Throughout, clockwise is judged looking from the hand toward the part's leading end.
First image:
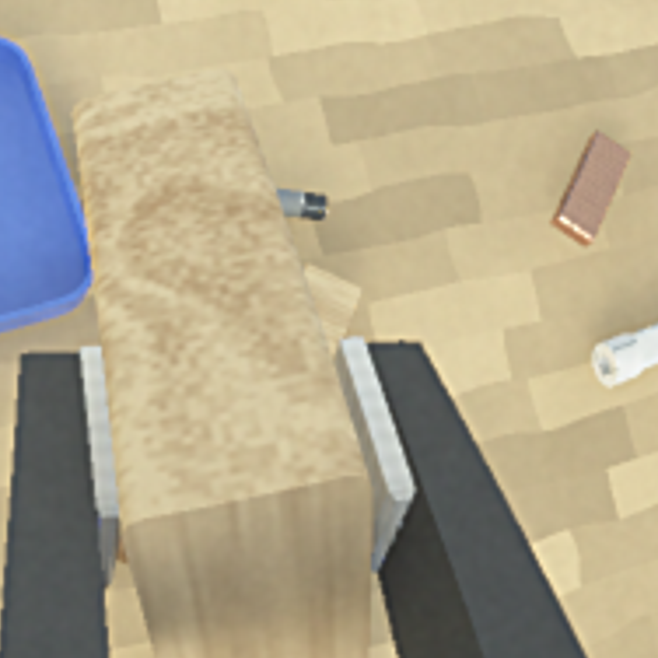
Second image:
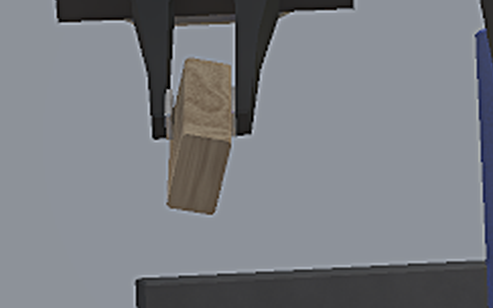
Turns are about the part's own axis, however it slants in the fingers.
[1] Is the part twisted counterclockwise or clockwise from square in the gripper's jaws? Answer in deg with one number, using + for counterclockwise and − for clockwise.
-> 15
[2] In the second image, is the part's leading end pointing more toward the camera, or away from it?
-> toward
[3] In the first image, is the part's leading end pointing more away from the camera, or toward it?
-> away
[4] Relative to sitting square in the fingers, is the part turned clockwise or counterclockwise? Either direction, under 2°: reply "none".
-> counterclockwise
